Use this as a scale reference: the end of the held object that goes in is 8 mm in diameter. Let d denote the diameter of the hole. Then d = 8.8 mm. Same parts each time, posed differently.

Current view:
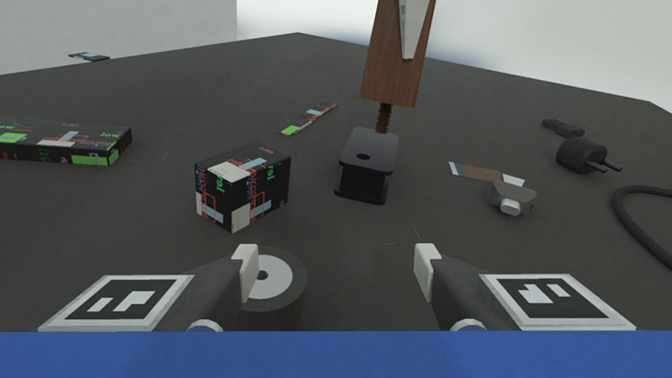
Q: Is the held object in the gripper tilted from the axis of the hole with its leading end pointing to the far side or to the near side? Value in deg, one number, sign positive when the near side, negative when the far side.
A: 2.6

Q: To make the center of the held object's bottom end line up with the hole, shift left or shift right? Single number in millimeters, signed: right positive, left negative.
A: -7

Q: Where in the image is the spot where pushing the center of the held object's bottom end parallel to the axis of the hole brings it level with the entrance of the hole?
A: [375, 157]

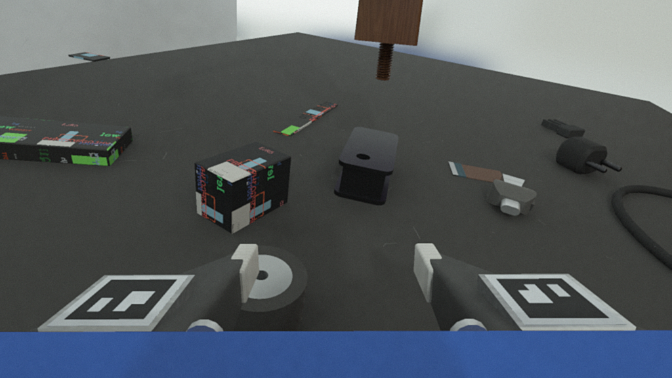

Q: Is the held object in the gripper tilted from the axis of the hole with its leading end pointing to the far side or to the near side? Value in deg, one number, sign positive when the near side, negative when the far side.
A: -2.3

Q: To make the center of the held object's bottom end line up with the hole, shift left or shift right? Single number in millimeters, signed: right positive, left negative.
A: -2

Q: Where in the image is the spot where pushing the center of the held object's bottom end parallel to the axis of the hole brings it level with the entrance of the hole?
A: [366, 159]

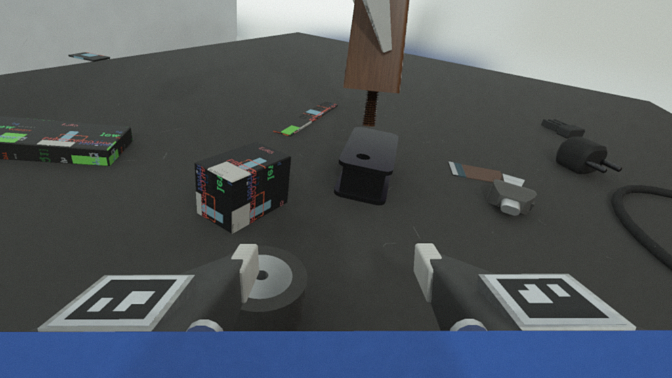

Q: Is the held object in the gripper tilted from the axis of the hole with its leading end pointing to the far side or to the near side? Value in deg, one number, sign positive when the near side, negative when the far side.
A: 11.6

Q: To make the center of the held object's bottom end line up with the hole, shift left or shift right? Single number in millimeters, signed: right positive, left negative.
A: 0

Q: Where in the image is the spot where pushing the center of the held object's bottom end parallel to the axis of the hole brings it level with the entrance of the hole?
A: [362, 155]

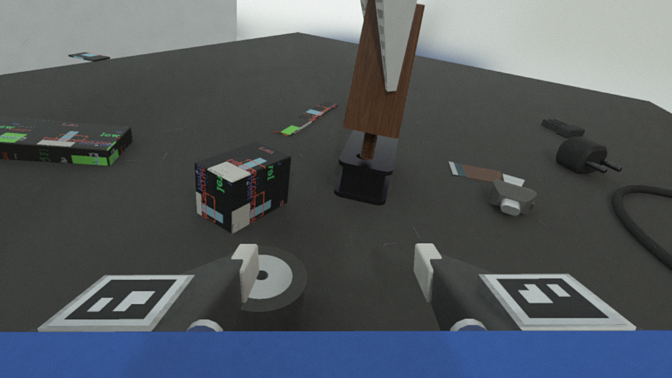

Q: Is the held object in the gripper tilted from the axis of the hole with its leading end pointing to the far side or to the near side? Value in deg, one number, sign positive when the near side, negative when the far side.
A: 0.0

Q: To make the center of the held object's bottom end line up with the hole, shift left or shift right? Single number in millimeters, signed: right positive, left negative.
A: -2

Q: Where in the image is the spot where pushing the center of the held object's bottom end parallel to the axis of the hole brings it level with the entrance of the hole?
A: [365, 160]

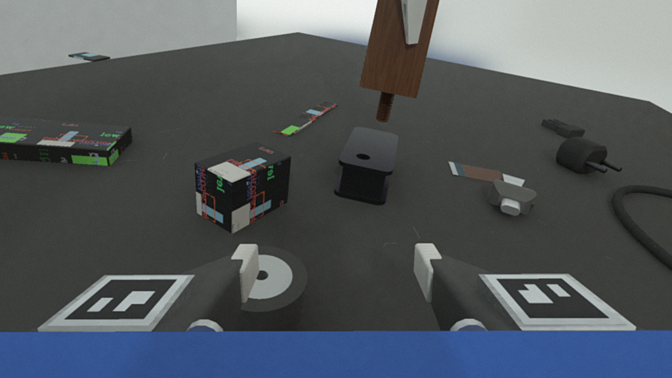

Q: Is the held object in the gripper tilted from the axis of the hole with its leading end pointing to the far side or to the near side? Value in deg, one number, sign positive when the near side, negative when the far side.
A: -3.2

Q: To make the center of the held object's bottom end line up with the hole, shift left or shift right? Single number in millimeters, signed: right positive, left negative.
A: -6

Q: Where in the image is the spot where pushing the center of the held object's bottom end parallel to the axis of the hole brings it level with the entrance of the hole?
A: [373, 158]

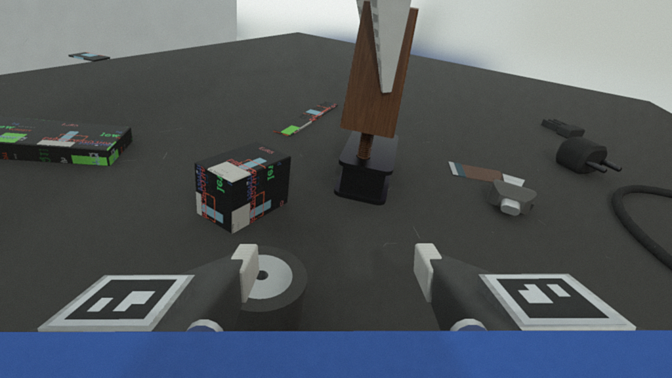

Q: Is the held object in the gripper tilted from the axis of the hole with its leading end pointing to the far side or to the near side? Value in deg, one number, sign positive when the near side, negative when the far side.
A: 0.0

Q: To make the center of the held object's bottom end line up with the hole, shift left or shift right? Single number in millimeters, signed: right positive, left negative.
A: 0

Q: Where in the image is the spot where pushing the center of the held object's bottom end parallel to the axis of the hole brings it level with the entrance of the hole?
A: [363, 156]

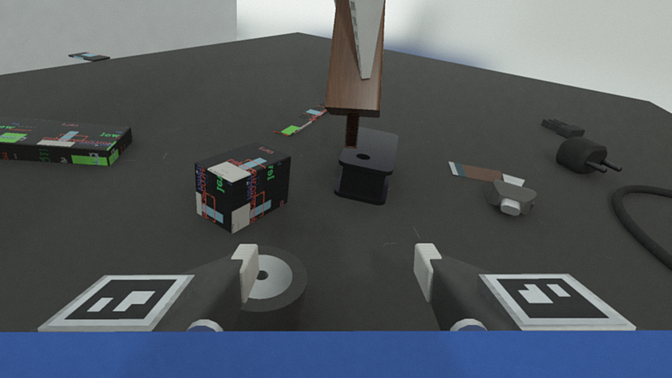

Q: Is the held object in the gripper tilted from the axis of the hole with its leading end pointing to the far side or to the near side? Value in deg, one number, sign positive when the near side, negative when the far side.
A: 25.2

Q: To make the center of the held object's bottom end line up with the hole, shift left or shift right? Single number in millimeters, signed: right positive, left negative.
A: 8

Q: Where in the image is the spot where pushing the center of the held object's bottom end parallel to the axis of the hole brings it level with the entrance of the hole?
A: [348, 159]

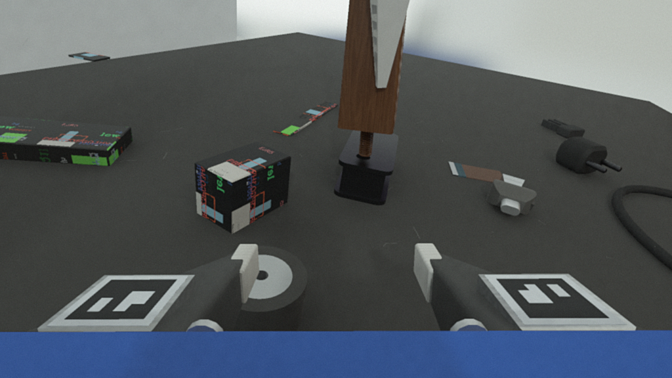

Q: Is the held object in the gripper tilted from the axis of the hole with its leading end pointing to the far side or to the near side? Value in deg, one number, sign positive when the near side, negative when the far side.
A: -2.5

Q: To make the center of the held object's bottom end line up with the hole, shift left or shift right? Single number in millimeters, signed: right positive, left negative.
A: -1

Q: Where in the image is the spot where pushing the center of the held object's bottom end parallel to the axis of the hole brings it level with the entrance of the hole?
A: [364, 157]
